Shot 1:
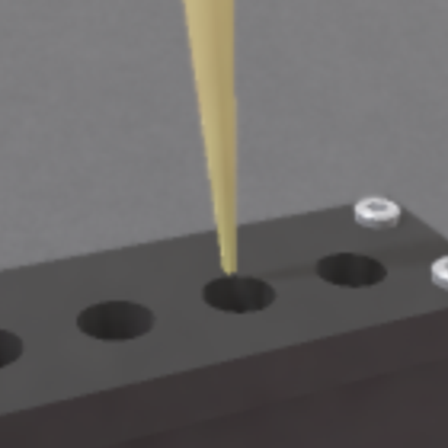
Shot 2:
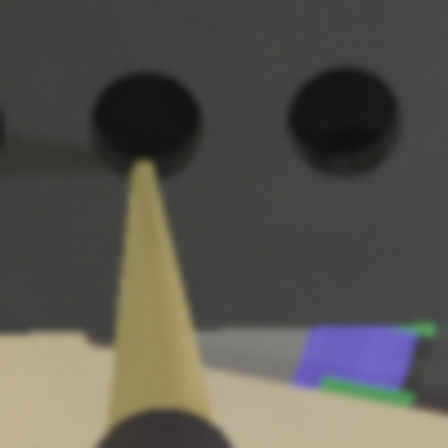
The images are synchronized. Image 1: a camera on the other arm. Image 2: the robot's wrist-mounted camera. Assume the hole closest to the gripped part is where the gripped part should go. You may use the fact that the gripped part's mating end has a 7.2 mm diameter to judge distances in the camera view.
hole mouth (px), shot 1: (238, 293)
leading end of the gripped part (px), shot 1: (229, 270)
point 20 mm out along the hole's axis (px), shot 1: (243, 134)
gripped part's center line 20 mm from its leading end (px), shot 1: (217, 105)
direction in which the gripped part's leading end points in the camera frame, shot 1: [0.05, 0.88, 0.46]
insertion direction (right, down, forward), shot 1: [-0.05, 0.83, 0.55]
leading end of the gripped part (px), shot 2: (142, 170)
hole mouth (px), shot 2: (146, 126)
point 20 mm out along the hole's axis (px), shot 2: (141, 192)
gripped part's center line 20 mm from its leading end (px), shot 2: (150, 277)
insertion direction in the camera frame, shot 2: [0.00, -0.18, 0.98]
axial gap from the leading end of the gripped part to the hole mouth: 2 mm
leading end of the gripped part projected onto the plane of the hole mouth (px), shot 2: (143, 166)
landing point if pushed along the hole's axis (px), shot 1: (229, 281)
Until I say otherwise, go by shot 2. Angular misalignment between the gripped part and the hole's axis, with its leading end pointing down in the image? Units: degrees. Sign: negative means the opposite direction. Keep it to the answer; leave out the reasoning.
-8
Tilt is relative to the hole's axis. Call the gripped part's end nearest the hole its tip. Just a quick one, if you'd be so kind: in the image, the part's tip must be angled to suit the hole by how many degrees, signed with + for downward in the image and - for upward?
+8°
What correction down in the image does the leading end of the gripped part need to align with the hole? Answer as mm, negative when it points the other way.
-3
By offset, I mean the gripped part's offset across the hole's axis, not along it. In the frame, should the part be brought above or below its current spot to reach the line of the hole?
Above
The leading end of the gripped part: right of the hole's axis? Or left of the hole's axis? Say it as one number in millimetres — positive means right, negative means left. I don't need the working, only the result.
0
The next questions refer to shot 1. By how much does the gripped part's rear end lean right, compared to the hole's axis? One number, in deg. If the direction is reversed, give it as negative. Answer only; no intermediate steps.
-5
